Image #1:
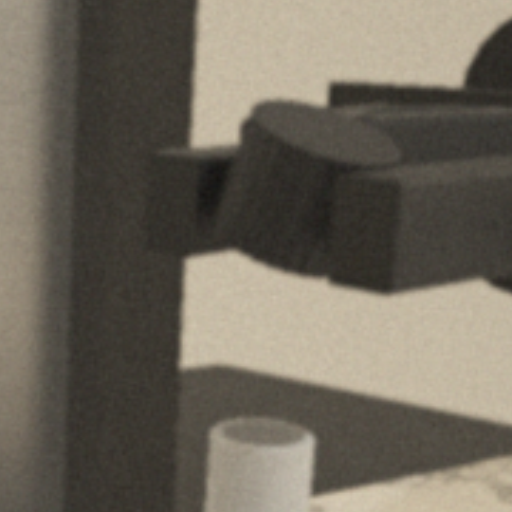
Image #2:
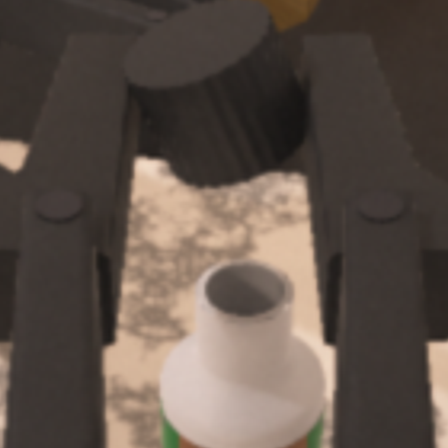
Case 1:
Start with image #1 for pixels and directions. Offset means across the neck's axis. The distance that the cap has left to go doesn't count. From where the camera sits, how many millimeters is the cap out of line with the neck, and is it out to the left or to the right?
0.9 mm, to the right
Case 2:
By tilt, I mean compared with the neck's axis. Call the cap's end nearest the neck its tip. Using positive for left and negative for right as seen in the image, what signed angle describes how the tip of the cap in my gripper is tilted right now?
16°
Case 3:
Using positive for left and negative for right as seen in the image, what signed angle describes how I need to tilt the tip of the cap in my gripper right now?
-16°
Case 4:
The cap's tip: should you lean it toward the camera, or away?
toward
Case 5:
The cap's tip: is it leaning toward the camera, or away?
away
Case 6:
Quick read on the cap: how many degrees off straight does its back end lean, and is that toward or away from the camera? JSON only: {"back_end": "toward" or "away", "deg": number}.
{"back_end": "toward", "deg": 14}
